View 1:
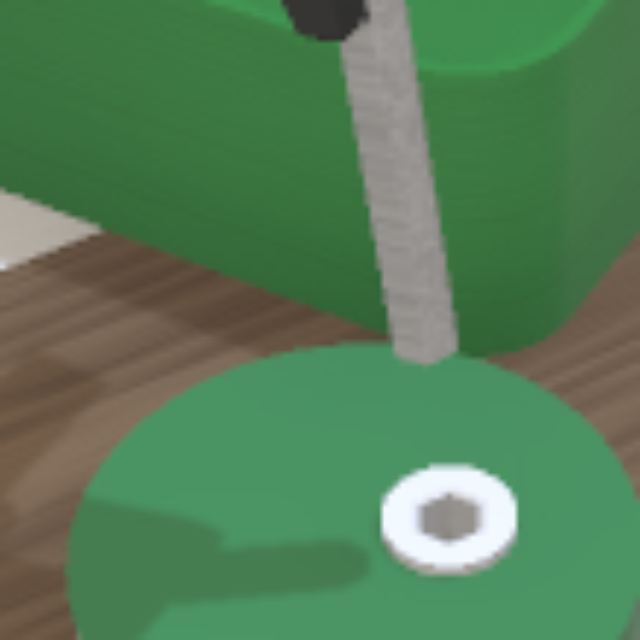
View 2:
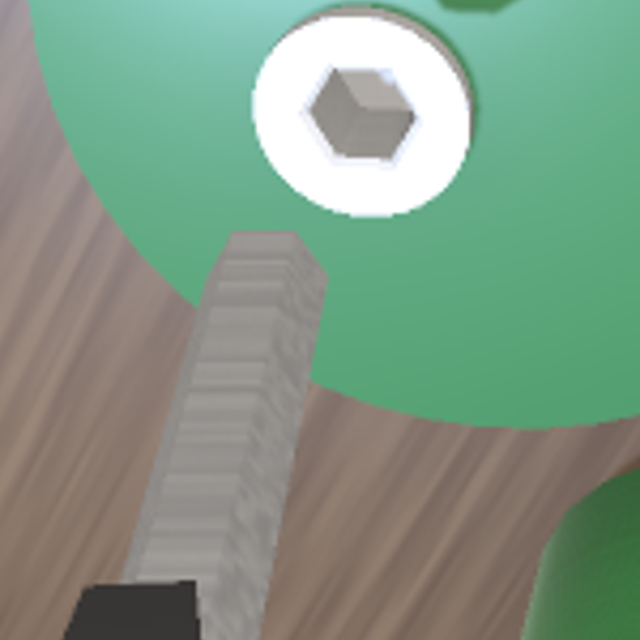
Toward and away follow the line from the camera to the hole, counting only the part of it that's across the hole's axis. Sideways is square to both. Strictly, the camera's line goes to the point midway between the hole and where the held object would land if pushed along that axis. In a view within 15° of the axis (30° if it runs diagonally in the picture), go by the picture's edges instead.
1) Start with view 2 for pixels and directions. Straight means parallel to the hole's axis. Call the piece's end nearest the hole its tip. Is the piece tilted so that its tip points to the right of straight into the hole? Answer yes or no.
no
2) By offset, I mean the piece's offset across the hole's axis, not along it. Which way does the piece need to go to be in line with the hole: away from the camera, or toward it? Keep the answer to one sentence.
It needs to go away from the camera.
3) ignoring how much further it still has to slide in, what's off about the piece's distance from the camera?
it's too close
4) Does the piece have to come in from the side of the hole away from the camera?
No
